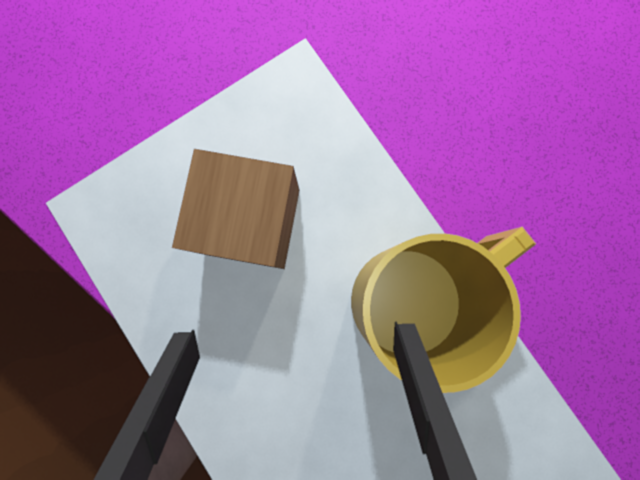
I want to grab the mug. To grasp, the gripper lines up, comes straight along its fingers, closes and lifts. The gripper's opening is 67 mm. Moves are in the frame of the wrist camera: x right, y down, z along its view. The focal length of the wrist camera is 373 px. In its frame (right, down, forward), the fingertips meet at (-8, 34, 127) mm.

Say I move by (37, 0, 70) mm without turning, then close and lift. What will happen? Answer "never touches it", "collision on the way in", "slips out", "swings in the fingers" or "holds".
holds

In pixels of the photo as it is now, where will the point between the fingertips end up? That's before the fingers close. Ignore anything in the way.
(374, 303)

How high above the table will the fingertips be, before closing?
68 mm

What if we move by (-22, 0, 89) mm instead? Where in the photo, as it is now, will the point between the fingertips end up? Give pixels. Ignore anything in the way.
(268, 298)

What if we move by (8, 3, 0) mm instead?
(319, 348)
